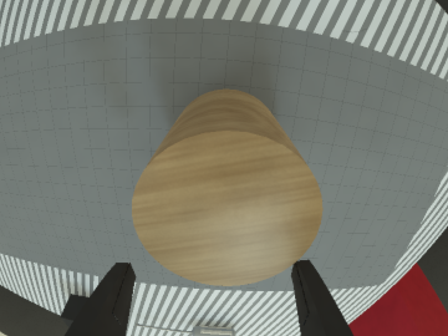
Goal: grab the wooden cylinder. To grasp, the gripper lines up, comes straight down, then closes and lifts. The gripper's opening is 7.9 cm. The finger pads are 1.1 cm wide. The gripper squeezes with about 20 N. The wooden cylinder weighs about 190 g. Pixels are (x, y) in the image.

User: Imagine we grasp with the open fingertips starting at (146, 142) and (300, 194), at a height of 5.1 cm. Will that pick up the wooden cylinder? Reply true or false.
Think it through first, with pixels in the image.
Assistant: Way in: clear.
The fingers overlap it by 3.6 cm from their tips.
Width at the pads: 6.7 cm
Once gripped, the pads press on it head-on.
Weight: about 190 g
Center of mass: (226, 170), 0.4 cm horizontally from the middle of where it's gripped
The pads can hold that.
Answer: true
